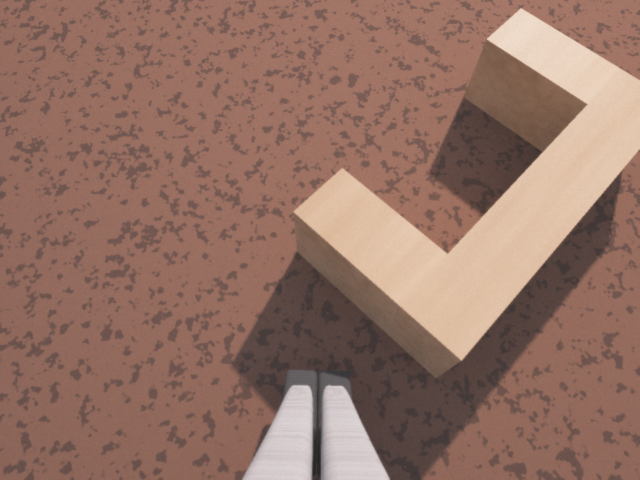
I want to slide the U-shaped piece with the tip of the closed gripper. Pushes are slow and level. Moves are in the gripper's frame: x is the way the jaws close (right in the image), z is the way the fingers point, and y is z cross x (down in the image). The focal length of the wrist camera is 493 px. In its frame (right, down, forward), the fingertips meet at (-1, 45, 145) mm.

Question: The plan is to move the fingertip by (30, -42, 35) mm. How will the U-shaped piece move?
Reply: It slides, and turns clockwise by about 10° (seen from above).
